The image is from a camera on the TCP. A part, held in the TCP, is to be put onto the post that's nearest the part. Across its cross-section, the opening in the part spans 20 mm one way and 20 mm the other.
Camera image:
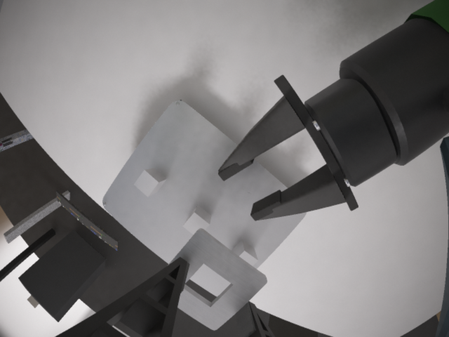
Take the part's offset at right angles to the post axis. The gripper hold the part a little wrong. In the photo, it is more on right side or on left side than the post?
Right side

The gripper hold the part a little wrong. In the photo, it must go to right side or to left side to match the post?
Left side

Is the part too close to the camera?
No.

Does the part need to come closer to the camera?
Yes.

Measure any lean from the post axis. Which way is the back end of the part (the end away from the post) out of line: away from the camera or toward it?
Toward it
